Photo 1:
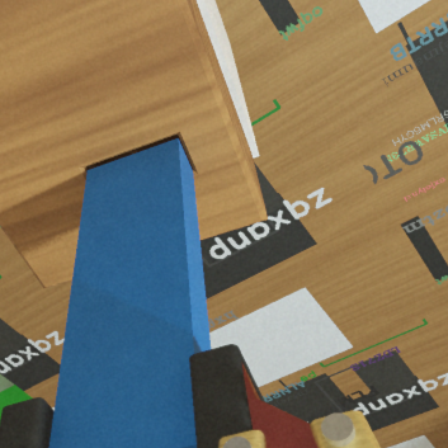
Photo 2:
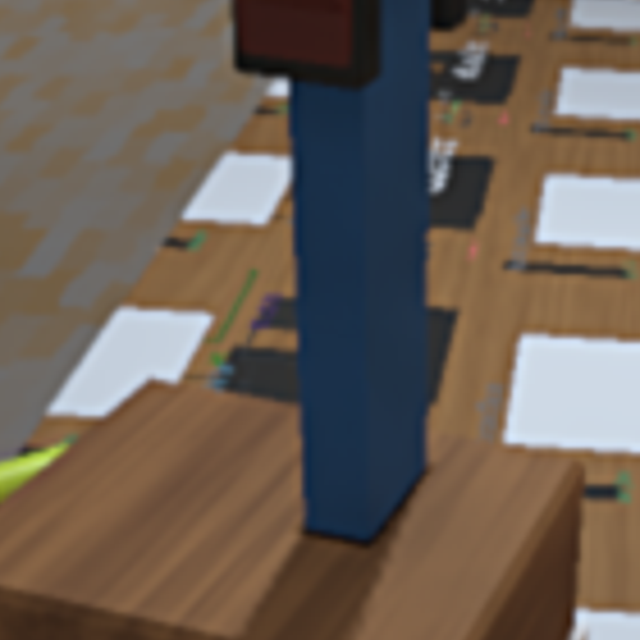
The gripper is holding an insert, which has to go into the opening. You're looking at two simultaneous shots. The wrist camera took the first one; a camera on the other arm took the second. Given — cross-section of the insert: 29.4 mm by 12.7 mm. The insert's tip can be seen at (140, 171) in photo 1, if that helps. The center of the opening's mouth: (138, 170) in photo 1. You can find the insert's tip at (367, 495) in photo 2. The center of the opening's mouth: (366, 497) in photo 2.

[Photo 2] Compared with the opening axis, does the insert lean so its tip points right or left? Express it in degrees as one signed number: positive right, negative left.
0
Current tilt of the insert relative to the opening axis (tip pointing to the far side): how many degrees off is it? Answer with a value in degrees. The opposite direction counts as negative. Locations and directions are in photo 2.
0
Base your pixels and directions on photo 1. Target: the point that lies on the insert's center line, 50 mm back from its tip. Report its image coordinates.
(138, 284)
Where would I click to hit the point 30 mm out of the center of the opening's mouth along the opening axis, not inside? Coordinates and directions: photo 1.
(137, 233)
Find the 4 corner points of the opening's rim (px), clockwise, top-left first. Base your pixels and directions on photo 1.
(83, 169), (177, 135), (194, 172), (102, 203)
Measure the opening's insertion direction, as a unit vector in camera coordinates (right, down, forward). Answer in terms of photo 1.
[0.01, -0.62, 0.78]
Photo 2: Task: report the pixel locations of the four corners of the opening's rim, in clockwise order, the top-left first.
(363, 453), (429, 466), (369, 545), (297, 530)
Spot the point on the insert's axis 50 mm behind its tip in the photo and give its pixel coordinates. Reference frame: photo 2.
(364, 247)
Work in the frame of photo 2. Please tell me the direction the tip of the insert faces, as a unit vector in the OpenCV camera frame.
[-0.05, 0.87, 0.49]
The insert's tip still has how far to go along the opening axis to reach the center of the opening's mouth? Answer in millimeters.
0.2 mm
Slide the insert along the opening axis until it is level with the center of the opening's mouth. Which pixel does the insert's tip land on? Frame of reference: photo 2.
(367, 496)
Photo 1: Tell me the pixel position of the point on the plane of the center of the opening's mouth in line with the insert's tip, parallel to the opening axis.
(140, 170)
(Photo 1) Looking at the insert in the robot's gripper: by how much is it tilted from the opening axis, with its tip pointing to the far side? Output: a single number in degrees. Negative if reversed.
0
